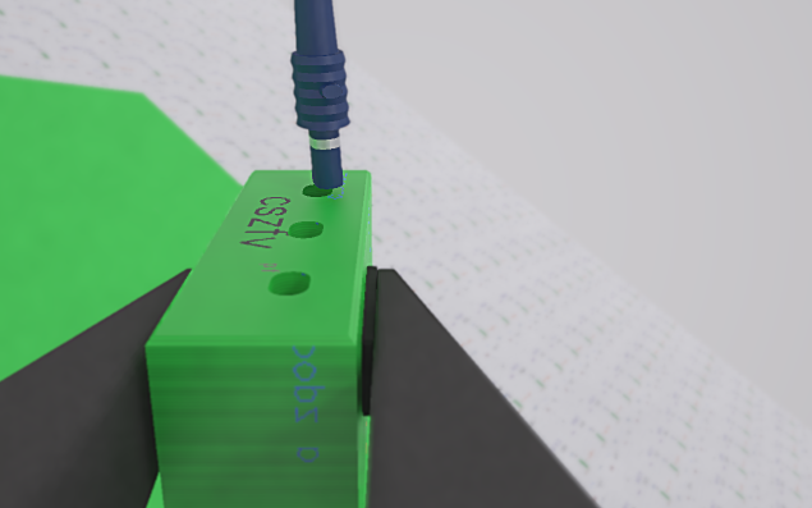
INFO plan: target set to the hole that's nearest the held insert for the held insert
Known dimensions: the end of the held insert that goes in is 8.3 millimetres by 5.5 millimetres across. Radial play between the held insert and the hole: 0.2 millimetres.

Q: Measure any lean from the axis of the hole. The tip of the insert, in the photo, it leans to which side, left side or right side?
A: right

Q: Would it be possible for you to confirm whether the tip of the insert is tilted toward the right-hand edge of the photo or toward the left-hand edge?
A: It is tilted toward the right-hand edge.

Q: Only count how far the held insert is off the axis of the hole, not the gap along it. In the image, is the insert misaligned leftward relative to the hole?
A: No

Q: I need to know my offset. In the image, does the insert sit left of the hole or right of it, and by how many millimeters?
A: Right of it, 2.1 mm

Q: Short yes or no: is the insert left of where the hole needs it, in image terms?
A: No
